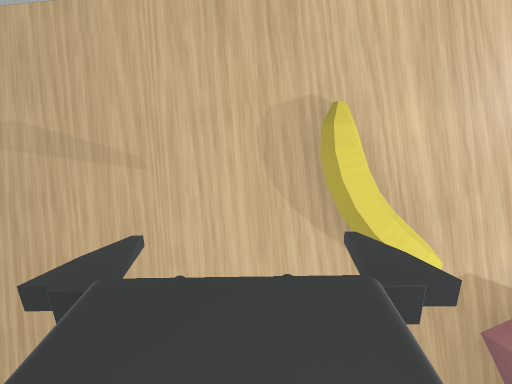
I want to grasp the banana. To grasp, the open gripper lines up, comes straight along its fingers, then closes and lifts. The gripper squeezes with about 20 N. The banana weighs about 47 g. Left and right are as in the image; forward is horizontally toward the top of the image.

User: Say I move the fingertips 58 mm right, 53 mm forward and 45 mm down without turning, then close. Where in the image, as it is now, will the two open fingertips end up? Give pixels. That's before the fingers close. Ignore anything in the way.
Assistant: (264, 146) and (417, 142)

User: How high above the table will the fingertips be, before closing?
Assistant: 11 mm

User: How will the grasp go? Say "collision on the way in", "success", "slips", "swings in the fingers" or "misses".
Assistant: success
